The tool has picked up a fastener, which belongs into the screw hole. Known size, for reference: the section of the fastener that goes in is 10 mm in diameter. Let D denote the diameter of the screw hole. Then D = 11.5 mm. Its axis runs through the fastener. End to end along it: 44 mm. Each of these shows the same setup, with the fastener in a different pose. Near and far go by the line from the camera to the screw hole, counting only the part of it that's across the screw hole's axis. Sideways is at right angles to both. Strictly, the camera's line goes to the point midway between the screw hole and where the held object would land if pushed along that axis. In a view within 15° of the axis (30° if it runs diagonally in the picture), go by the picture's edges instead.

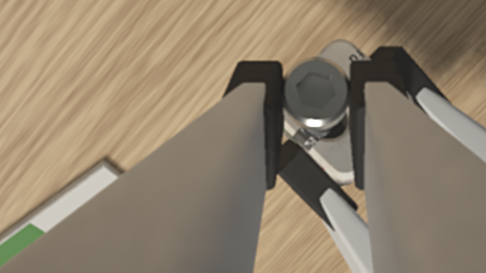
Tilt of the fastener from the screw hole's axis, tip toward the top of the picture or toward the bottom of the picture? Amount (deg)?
1° up
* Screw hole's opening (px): x=329, y=119

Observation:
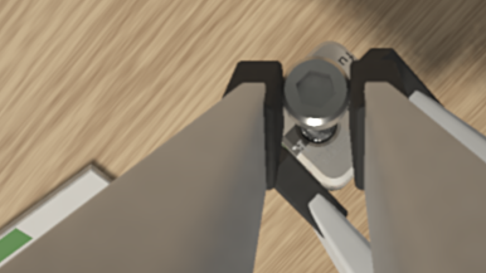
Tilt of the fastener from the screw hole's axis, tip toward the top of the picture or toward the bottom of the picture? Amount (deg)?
0°
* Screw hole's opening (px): x=318, y=123

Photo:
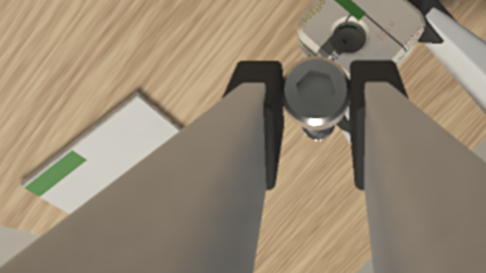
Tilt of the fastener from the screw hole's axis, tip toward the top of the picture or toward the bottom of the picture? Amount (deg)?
3° down
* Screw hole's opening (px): x=349, y=36

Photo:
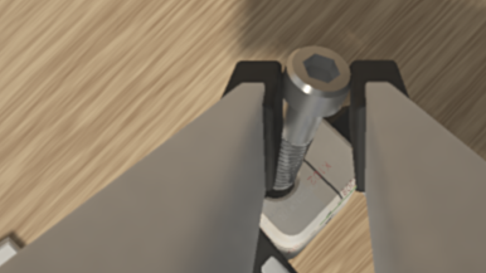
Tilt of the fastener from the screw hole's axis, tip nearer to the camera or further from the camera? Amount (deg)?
17° nearer
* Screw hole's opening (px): x=275, y=177

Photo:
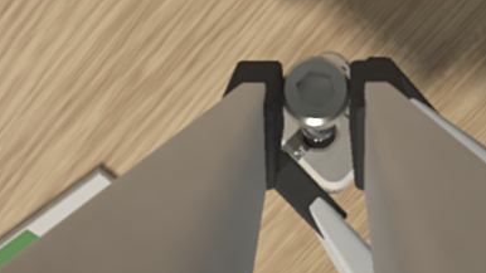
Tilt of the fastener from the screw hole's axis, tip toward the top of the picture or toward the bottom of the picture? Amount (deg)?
0°
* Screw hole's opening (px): x=318, y=130

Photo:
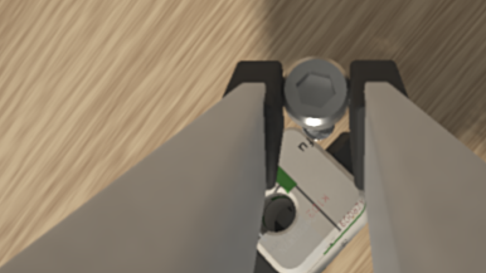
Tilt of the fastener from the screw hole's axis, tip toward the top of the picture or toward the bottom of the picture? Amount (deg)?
7° up
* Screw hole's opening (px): x=276, y=211

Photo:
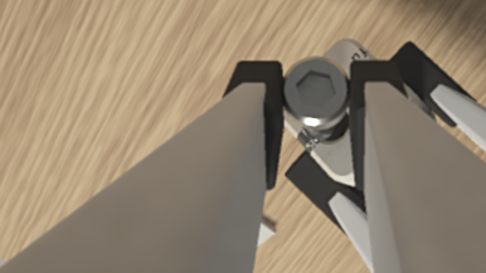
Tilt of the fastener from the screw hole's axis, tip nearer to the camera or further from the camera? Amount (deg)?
19° further
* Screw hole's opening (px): x=329, y=121

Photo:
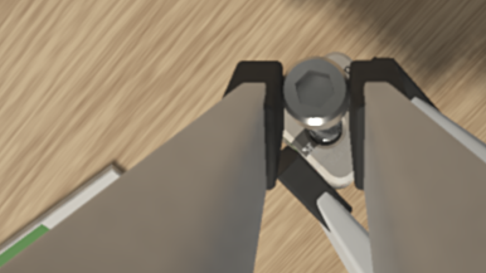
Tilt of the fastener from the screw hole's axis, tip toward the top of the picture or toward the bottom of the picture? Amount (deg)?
0°
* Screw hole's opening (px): x=325, y=127
